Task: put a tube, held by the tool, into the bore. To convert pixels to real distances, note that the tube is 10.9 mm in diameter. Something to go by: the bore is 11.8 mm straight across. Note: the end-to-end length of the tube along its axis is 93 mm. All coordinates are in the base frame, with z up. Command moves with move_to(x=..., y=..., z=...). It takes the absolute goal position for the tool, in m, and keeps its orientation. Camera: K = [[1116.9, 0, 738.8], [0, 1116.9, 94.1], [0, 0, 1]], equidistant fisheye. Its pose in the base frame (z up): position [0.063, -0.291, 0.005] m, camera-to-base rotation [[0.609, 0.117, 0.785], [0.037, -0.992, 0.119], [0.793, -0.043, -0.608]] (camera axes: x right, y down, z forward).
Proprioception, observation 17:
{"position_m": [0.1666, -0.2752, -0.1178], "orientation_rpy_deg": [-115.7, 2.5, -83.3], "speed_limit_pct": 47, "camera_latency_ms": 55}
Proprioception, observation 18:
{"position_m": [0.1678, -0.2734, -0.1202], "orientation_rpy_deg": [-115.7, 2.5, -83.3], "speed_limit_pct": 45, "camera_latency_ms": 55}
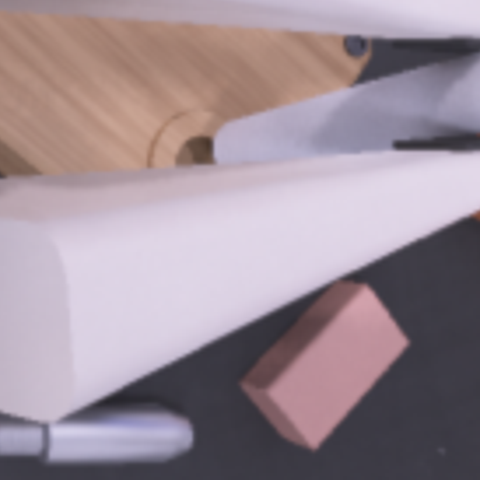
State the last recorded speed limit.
45%

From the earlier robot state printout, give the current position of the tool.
[0.1678, -0.2734, -0.1202]
